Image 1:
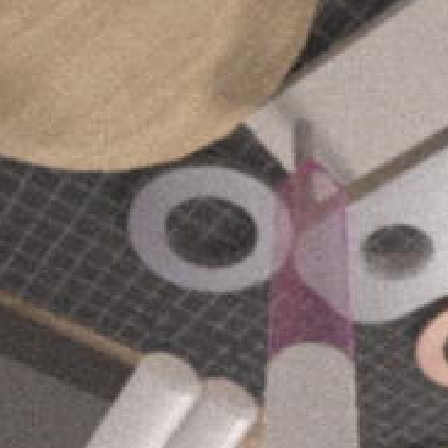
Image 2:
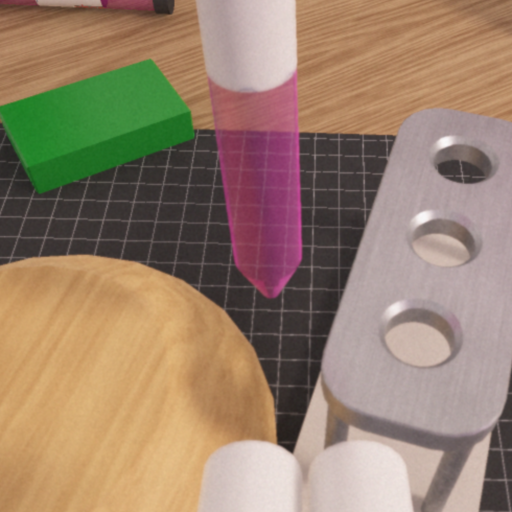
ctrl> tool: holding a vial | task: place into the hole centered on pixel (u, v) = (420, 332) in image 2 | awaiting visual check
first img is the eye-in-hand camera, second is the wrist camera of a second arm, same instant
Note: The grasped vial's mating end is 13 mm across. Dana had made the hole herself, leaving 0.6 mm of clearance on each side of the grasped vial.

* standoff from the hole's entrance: 1.6 mm
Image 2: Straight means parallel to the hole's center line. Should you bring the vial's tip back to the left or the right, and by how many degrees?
The left, 1.8°
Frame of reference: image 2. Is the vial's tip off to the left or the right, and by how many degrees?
The right, 1.8°
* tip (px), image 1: (310, 163)
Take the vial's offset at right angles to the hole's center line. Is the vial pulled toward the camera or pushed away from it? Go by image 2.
pushed
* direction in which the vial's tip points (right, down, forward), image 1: [0.00, -0.76, 0.65]
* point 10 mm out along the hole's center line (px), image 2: (428, 303)
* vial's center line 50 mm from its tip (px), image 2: (253, 87)
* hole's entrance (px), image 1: (395, 253)
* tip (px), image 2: (271, 291)
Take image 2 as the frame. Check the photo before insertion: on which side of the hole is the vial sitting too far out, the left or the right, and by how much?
The left, 31.2 mm
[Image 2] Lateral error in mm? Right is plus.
-31.2 mm
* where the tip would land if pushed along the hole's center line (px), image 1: (310, 159)
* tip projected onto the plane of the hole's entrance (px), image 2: (271, 296)
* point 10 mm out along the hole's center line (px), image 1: (399, 284)
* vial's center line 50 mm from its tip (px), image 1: (310, 352)
